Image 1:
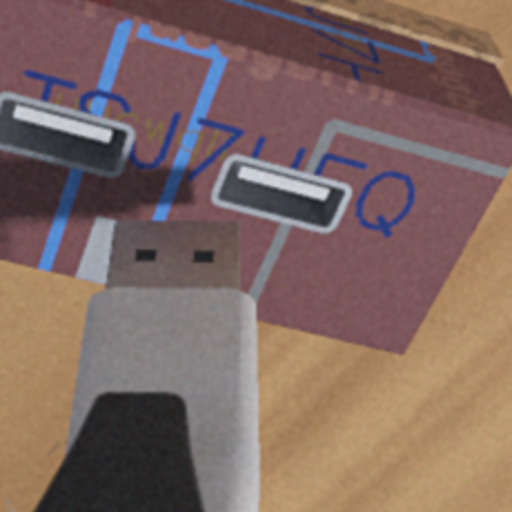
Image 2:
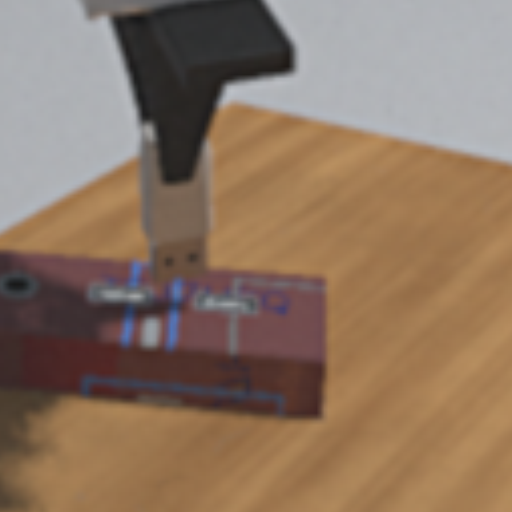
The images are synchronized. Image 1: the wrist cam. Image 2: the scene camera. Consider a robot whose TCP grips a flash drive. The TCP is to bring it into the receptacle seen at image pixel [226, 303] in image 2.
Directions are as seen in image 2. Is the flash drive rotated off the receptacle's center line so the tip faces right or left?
Right
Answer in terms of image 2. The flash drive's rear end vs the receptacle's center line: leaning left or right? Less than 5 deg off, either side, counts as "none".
none
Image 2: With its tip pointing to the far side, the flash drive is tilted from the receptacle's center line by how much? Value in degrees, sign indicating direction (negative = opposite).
3
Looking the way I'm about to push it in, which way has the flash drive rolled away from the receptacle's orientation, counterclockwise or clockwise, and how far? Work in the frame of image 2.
Counterclockwise, 19°.
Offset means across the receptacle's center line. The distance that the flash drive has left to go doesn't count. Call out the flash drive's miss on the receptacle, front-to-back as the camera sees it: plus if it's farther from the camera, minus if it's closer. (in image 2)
-2 mm
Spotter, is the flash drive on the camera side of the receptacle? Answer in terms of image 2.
Yes
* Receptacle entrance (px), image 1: (281, 194)
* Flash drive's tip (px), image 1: (177, 238)
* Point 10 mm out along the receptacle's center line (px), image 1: (292, 251)
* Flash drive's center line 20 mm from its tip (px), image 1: (168, 382)
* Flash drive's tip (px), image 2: (178, 274)
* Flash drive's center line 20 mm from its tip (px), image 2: (176, 199)
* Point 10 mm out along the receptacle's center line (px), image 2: (228, 265)
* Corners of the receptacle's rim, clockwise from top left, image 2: (198, 294), (255, 299), (254, 312), (197, 307)
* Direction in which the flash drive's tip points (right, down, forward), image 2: [0.09, 0.88, 0.46]
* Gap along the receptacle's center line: 8 mm
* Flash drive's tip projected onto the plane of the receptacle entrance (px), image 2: (177, 306)
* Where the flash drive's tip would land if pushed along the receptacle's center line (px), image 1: (175, 190)
